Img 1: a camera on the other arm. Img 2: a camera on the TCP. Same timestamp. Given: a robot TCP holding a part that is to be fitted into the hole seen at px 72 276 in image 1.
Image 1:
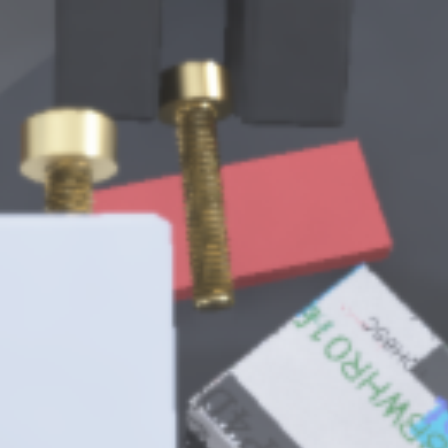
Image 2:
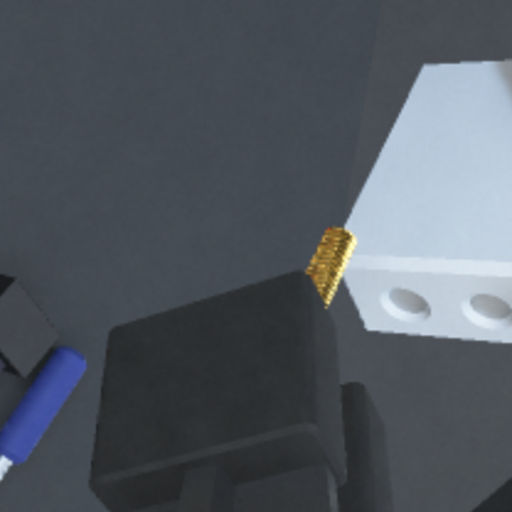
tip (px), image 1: (214, 306)
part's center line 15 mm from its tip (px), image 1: (199, 156)
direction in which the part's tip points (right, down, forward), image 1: [0.07, 0.96, -0.29]
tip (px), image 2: (341, 236)
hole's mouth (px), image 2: (488, 311)
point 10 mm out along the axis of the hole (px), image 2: (462, 379)
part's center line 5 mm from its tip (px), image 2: (325, 270)
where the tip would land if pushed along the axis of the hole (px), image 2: (344, 231)
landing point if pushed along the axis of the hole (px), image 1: (214, 315)

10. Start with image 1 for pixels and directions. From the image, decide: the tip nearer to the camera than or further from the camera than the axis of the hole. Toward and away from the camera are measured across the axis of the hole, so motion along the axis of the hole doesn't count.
further

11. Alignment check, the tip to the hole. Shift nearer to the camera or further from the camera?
nearer

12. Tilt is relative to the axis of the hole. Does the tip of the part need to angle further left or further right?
Further left

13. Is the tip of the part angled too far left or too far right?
Too far right

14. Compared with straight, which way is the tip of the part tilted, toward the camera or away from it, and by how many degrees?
Toward the camera, 2°

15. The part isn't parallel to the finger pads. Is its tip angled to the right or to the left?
right

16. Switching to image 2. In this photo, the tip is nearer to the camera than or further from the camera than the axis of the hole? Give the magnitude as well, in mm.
4 mm nearer

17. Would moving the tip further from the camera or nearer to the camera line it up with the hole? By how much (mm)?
4 mm further
